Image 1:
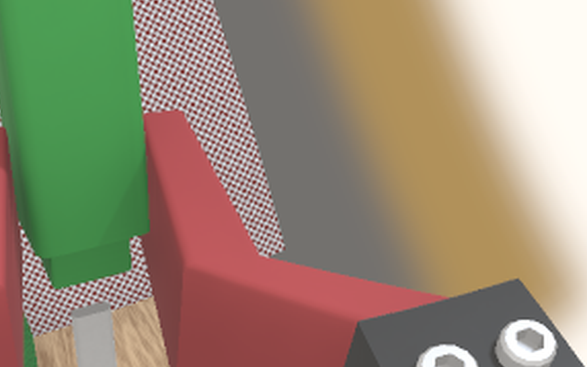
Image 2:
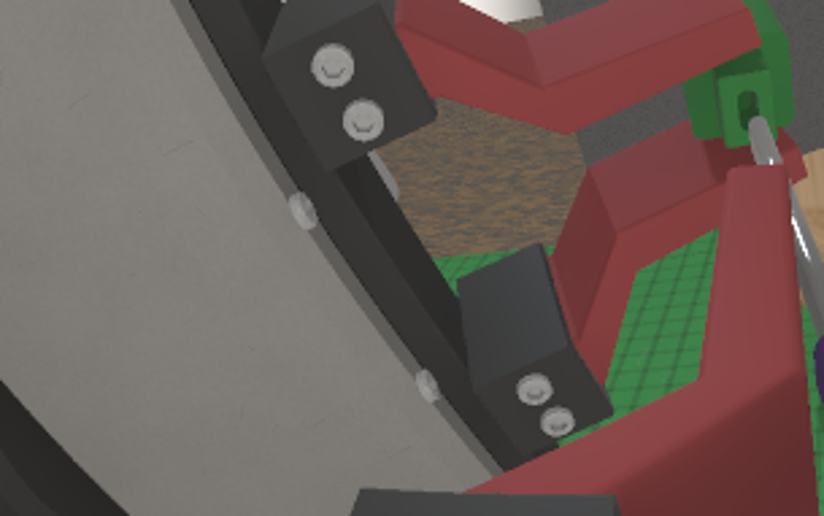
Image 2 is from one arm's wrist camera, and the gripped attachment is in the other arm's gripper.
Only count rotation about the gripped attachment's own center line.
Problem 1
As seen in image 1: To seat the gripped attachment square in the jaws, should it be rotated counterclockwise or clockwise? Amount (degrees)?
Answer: clockwise, 12.6°
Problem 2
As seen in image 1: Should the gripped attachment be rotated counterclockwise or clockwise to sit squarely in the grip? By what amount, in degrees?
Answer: clockwise, 12.6°
